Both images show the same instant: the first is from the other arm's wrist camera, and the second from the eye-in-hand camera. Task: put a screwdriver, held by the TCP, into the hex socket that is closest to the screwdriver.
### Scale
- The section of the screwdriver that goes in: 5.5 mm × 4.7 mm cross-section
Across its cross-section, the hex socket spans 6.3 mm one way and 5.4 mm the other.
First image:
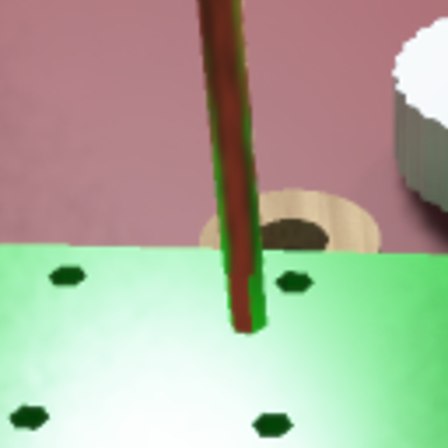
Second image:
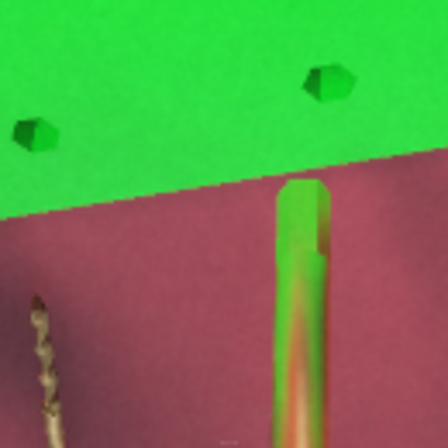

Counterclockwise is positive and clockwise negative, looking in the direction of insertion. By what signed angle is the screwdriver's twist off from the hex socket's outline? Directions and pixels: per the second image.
-12°
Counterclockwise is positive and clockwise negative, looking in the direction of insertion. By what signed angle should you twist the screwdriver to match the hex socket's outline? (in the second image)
+12°
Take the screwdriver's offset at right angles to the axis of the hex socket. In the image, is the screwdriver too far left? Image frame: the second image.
Yes
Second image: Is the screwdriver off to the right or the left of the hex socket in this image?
The left
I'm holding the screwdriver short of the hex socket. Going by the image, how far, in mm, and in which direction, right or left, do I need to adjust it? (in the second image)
2.8 mm, right
